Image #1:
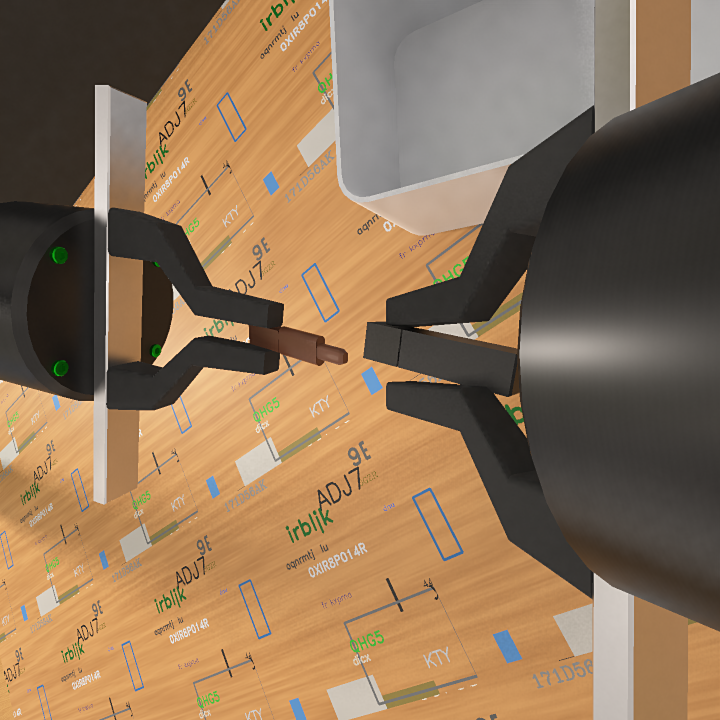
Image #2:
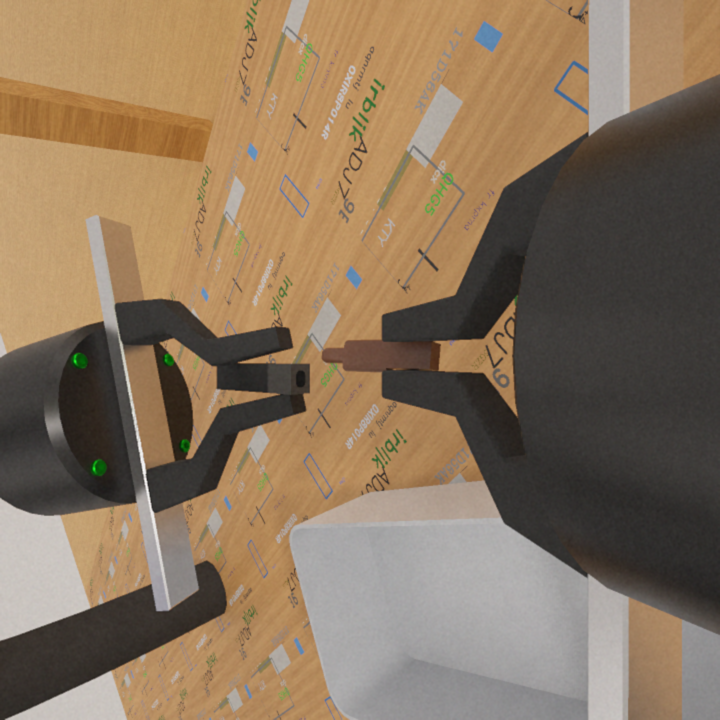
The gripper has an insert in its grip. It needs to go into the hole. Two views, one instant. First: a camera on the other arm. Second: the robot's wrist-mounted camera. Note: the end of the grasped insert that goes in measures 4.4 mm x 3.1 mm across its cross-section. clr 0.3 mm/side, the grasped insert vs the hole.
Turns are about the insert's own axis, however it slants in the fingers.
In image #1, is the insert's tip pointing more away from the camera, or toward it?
toward
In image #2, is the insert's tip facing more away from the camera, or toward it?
away
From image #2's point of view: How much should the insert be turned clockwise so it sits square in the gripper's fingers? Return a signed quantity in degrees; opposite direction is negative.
-8
